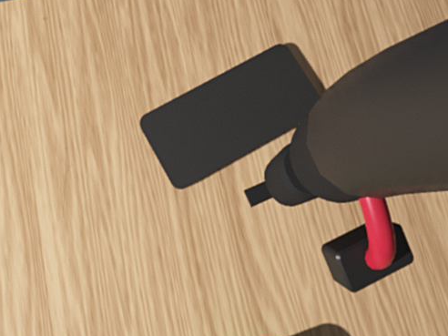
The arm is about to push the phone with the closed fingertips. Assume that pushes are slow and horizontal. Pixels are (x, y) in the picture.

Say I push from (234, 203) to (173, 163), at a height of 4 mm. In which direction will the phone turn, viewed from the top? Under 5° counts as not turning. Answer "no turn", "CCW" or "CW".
CW
